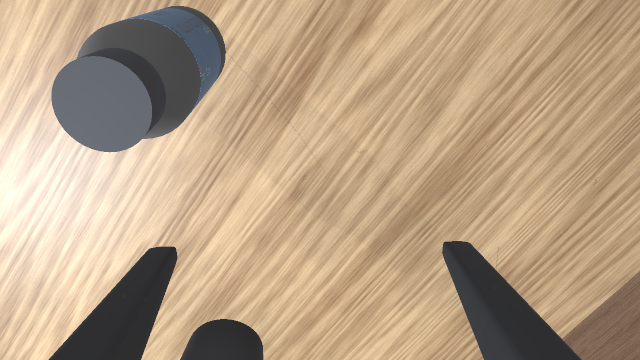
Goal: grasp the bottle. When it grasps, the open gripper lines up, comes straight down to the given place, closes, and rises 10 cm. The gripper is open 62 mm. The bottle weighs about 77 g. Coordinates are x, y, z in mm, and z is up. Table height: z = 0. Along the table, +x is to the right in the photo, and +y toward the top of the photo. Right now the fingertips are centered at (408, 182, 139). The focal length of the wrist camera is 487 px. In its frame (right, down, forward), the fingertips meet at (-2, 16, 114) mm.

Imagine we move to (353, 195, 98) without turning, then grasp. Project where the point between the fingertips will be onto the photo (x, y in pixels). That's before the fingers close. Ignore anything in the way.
(121, 140)

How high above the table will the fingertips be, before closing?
98 mm

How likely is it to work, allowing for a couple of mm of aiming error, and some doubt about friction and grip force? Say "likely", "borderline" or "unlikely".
unlikely
